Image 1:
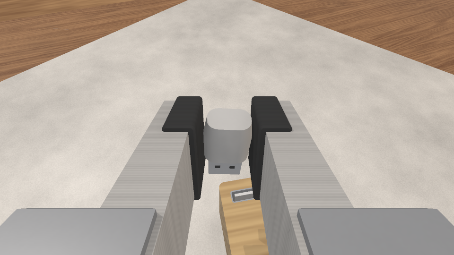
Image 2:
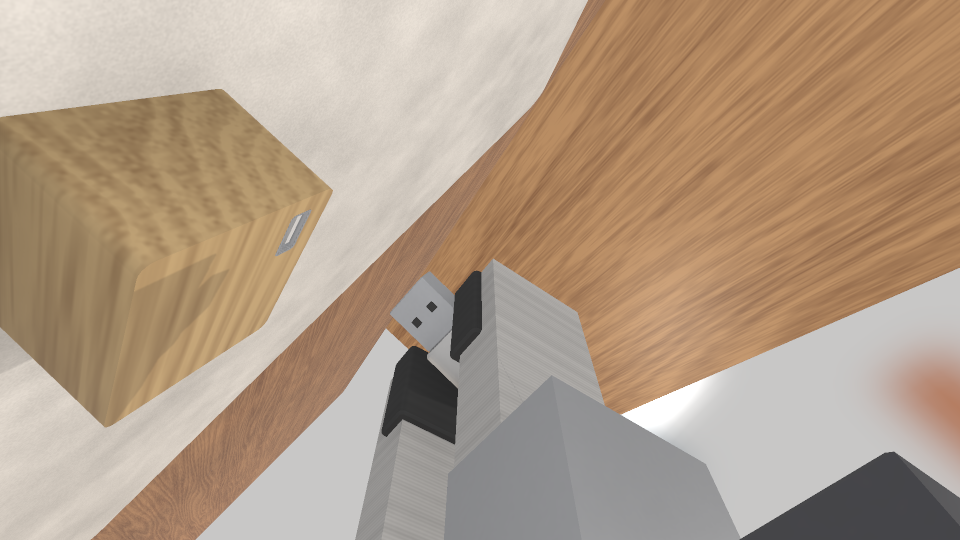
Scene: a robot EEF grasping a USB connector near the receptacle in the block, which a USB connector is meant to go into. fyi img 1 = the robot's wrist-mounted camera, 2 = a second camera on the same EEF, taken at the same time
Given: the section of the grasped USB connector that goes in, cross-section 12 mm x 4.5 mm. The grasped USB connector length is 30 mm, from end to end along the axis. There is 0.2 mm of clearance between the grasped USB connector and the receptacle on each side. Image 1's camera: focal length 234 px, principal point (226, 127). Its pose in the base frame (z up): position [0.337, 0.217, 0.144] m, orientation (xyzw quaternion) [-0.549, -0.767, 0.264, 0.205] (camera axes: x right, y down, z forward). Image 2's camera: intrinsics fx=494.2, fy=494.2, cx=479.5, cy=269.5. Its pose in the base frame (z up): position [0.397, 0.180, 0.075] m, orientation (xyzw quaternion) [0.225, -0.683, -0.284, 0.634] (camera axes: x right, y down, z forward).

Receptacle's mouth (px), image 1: (244, 194)
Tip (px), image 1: (224, 169)
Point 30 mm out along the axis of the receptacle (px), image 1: (251, 163)
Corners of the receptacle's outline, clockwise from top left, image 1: (231, 192), (255, 187), (258, 197), (233, 201)
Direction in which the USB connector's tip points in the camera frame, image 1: [-0.06, 0.63, 0.77]
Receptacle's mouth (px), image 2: (292, 233)
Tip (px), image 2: (409, 292)
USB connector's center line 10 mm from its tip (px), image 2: (442, 325)
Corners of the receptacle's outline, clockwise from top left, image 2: (293, 218), (309, 210), (292, 246), (276, 254)
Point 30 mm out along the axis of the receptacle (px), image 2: (389, 322)
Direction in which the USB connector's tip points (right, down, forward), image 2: [-0.72, -0.69, 0.01]
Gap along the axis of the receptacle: 29.3 mm
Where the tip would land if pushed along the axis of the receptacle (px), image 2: (308, 200)
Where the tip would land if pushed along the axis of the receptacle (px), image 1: (223, 198)
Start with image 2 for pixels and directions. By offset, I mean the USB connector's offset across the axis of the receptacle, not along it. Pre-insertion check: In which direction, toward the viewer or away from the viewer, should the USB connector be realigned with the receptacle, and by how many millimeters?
Away from the viewer, 7.7 mm
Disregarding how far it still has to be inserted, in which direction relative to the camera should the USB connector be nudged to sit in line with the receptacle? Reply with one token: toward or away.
away
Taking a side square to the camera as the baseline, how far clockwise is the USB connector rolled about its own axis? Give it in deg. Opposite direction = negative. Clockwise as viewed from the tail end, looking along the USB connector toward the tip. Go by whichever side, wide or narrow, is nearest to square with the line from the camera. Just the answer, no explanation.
-32
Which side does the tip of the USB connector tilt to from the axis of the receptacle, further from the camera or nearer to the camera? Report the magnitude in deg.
1° nearer
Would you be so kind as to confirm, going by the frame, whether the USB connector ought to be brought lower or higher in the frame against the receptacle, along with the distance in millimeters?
Lower, 7.6 mm
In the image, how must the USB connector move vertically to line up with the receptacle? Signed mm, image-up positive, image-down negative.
-7.6 mm
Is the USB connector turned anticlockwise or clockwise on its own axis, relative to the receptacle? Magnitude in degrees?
11° clockwise
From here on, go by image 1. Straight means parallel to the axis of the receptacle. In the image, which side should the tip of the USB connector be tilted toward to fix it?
Right
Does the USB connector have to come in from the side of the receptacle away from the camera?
No
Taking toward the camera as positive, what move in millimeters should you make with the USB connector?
-3.6 mm
